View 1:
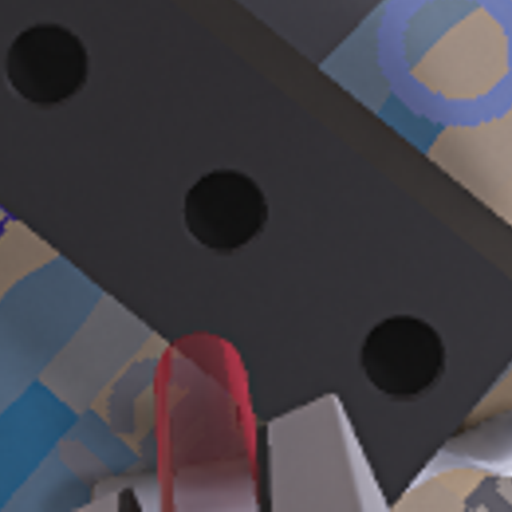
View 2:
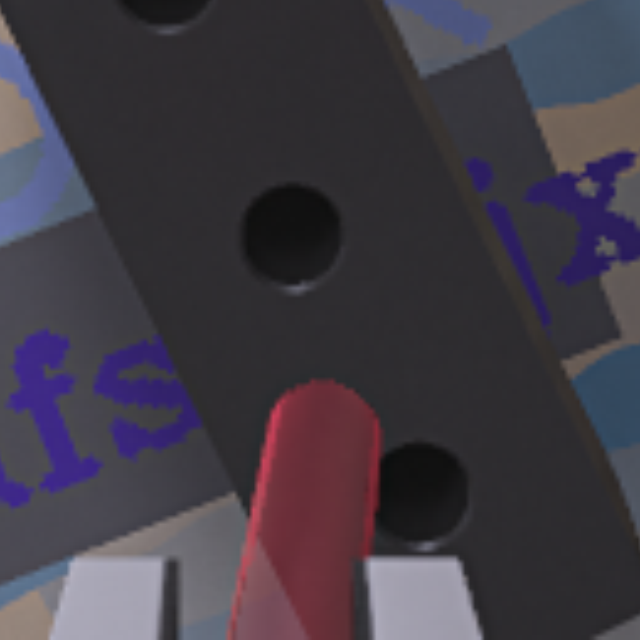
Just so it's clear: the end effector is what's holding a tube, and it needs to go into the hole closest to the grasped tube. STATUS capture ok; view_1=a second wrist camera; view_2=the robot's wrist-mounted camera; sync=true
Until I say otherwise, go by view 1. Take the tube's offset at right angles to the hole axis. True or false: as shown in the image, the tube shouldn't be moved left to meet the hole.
True
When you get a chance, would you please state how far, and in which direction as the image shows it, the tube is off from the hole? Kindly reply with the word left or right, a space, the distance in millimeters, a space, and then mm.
left 2.0 mm
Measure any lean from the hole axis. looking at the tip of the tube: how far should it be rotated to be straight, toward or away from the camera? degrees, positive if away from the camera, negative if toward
-6°
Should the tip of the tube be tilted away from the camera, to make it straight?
No
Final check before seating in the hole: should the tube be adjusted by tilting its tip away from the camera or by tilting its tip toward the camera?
It should be adjusted by tilting its tip 6° toward the camera.
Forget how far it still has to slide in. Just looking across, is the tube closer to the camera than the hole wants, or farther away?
farther away
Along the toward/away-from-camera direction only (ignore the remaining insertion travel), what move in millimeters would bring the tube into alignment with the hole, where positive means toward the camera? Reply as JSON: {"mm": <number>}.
{"mm": 0.9}
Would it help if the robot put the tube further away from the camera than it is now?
No
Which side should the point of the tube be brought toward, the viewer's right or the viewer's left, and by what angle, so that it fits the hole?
The viewer's right, 4°
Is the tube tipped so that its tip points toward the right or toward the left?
Its tip points toward the left.
